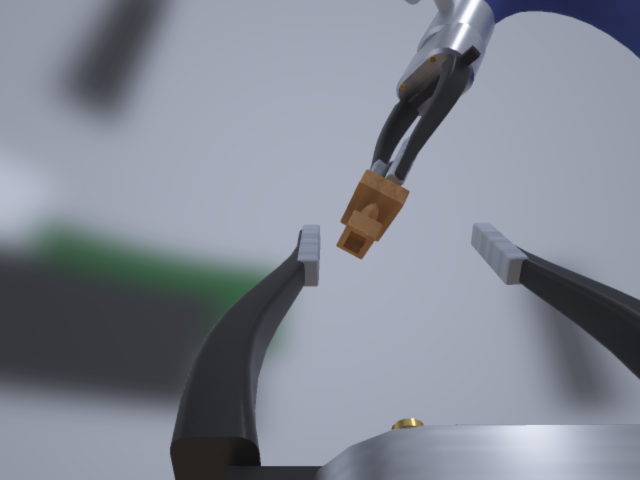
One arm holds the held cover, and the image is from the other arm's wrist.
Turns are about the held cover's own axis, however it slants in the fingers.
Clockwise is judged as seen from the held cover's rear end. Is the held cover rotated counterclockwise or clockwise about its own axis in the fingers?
clockwise
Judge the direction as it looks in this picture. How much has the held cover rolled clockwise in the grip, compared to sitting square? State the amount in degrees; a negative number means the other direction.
-19
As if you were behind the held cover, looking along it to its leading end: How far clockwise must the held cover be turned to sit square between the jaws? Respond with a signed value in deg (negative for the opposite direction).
-19
